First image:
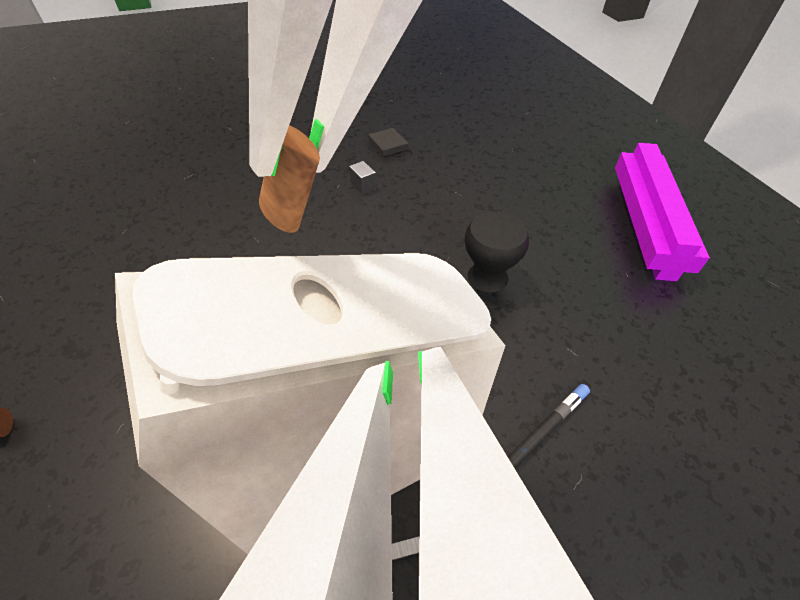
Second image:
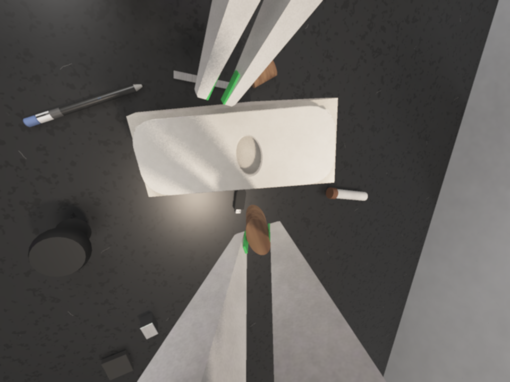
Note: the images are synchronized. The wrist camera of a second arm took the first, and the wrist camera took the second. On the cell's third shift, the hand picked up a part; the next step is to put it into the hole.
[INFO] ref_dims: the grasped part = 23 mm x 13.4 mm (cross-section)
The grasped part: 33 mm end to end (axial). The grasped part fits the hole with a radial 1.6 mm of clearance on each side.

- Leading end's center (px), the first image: (279, 212)
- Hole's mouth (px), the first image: (318, 296)
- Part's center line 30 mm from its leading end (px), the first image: (294, 151)
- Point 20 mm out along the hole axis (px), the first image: (333, 252)
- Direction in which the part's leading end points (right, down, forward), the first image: [-0.38, 0.59, 0.71]
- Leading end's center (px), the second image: (256, 219)
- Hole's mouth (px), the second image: (248, 156)
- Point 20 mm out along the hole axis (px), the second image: (247, 164)
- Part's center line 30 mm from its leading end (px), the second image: (258, 235)
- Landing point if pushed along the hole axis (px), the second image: (256, 216)
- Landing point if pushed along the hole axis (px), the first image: (277, 222)
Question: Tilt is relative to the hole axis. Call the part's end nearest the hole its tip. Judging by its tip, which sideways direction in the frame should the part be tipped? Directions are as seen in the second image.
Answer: Right
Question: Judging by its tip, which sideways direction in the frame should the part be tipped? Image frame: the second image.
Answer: Right
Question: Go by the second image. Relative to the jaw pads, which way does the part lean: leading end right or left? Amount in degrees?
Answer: Left, 4 deg
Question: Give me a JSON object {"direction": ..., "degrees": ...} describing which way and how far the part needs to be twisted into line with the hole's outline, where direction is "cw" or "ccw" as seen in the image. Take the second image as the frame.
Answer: {"direction": "cw", "degrees": 14}
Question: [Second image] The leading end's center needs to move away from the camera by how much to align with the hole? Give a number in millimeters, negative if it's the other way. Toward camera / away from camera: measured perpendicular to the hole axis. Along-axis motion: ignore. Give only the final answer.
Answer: -44.4
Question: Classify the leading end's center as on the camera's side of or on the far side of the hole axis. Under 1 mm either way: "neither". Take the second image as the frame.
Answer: Far side
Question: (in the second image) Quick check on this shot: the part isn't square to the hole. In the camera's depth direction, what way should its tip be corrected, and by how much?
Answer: Toward the camera, 10°
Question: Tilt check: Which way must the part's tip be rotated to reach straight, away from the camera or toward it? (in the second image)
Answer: The tip must be rotated 10° toward the camera.
